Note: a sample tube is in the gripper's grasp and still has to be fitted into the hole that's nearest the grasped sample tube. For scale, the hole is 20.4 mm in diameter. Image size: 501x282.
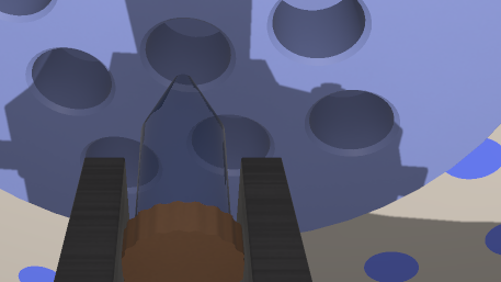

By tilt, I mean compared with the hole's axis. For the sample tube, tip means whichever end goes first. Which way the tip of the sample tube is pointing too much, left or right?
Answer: It points too much to the left.

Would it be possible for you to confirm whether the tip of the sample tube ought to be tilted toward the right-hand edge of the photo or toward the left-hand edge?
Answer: It ought to be tilted toward the right-hand edge.

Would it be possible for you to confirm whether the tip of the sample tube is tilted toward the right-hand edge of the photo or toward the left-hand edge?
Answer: It is tilted toward the left-hand edge.

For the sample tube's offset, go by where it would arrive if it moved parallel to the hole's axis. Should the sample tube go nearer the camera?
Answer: Yes

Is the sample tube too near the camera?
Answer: No
